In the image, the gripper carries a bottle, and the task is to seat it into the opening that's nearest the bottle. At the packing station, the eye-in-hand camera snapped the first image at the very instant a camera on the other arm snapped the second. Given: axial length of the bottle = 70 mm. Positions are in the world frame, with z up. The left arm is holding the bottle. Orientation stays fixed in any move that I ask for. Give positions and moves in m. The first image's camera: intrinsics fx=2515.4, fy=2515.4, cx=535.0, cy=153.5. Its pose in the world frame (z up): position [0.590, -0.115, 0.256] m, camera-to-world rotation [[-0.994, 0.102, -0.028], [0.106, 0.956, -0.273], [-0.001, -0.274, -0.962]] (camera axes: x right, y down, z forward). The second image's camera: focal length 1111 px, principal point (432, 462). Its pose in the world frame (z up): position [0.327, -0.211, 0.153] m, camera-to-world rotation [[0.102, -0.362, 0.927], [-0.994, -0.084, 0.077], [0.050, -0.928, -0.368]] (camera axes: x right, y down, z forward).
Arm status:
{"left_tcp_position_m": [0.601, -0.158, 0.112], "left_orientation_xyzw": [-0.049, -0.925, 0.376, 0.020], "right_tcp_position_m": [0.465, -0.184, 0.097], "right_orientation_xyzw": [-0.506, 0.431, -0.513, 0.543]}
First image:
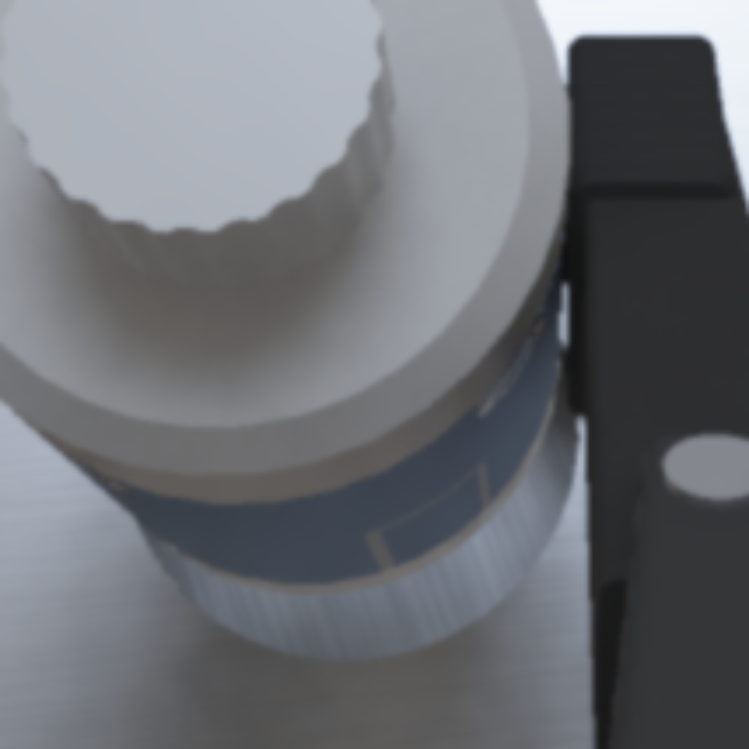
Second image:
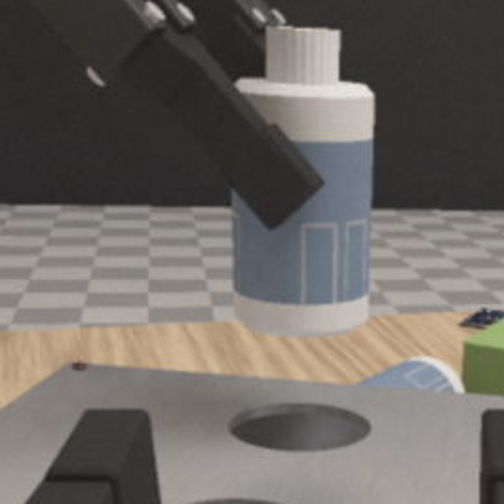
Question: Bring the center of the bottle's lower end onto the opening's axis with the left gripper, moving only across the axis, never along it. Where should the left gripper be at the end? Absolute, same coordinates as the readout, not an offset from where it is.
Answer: [0.601, -0.158, 0.112]
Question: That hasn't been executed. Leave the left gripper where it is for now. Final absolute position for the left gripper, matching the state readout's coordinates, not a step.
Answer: [0.601, -0.158, 0.112]
